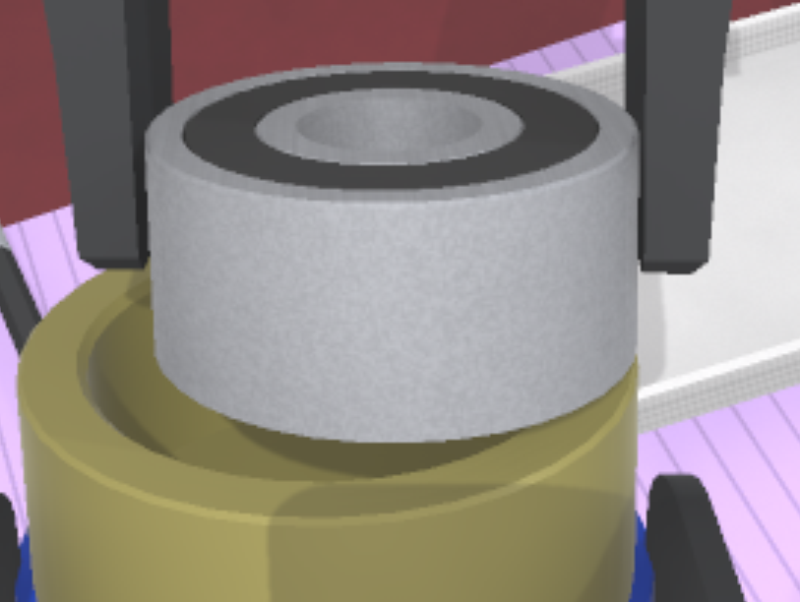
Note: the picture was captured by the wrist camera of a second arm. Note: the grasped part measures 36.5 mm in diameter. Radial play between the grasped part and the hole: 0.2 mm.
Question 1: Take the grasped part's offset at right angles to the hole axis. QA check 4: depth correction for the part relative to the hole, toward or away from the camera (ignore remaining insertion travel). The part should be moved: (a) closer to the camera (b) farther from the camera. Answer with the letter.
b
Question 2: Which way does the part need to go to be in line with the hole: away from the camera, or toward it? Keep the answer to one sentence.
It needs to go away from the camera.
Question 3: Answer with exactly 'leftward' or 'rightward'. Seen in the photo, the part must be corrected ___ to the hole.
leftward
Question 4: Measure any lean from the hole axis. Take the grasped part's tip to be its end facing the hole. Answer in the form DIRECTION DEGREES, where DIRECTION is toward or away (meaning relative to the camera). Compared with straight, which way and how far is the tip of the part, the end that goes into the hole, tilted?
toward 5
